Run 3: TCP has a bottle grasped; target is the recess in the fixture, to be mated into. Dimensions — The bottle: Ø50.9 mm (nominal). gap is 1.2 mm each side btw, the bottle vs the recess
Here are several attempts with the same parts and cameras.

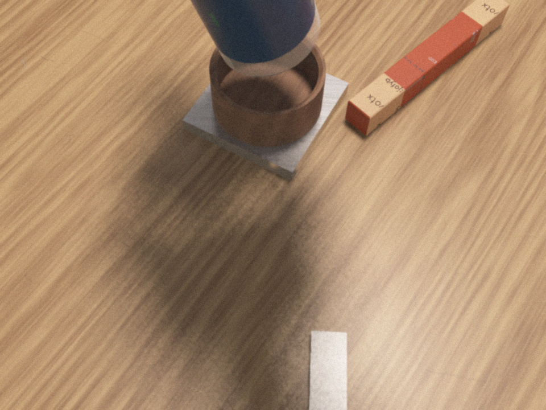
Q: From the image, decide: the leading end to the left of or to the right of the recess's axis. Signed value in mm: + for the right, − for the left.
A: 0.7
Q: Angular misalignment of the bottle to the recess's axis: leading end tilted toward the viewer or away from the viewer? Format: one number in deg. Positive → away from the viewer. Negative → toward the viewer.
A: 6
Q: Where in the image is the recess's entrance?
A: (267, 67)

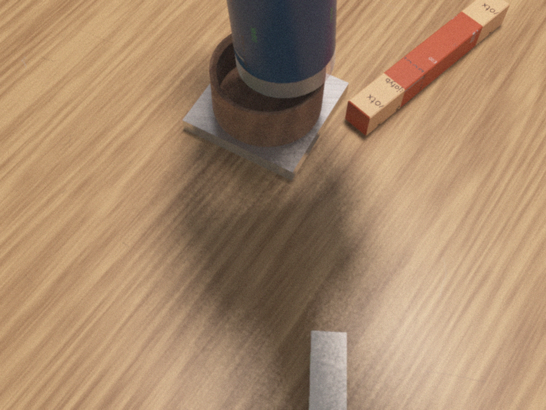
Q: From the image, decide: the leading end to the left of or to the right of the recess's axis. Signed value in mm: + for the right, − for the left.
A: 9.2
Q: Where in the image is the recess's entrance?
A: (267, 67)

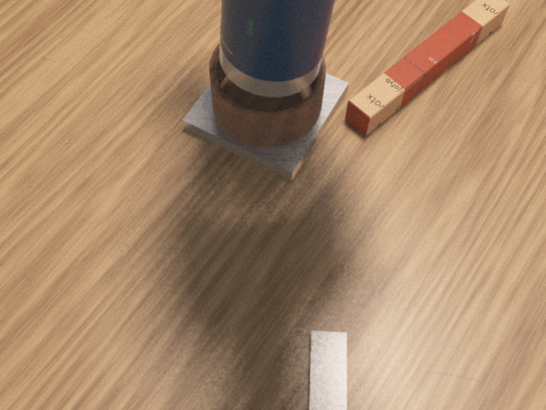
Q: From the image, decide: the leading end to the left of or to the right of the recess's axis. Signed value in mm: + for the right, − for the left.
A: 1.1
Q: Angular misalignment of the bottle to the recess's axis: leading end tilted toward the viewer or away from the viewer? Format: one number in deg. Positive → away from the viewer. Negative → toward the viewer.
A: -1
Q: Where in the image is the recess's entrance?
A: (267, 67)

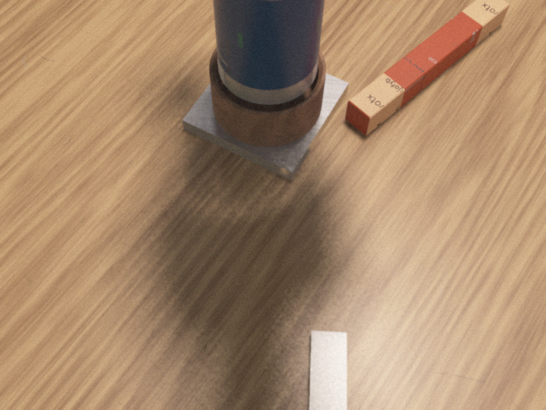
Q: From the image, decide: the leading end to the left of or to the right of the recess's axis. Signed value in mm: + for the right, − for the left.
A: 0.0
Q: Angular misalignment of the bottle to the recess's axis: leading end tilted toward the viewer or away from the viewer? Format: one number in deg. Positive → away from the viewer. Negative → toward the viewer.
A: 0
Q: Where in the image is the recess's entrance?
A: (267, 67)
